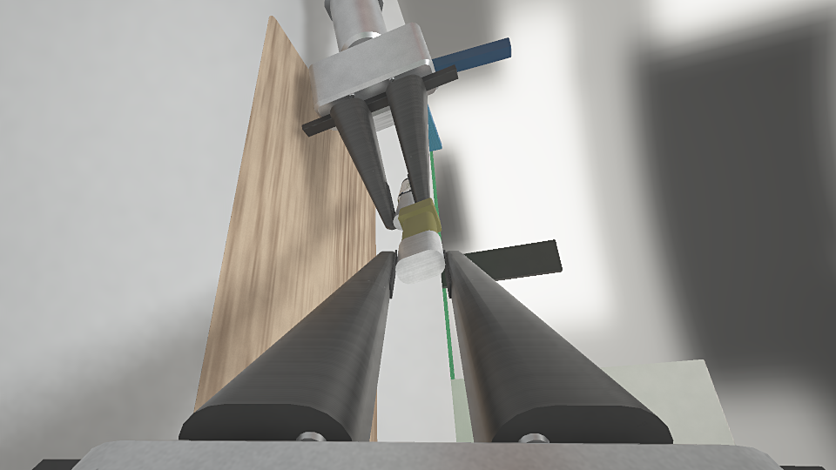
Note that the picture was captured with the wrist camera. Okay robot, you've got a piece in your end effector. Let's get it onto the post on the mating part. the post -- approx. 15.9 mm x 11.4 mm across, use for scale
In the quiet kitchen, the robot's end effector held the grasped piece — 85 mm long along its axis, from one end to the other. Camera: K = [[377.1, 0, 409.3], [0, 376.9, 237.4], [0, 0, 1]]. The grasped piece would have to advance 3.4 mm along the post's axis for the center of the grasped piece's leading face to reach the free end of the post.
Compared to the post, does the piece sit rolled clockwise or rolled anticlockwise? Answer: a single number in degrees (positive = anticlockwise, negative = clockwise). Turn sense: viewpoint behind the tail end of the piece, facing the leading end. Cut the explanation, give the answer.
1.0
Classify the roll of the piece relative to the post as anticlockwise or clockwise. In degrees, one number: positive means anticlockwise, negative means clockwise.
1.0
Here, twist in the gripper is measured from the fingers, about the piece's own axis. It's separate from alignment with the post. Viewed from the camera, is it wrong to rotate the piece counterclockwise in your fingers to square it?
Yes
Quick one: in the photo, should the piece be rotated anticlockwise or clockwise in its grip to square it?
It should be rotated clockwise in its grip.
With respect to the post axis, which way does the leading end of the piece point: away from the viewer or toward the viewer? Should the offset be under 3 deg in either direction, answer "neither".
neither
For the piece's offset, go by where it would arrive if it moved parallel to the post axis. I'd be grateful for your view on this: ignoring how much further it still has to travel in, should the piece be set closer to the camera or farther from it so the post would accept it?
farther
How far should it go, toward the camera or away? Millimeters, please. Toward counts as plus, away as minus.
-6.0 mm
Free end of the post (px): x=405, y=221
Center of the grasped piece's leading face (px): x=419, y=215
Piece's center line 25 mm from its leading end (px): x=419, y=226
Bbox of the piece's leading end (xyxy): [399, 197, 440, 233]
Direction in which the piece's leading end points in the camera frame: [0.02, -0.31, 0.95]
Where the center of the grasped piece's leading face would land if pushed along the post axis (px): x=420, y=214
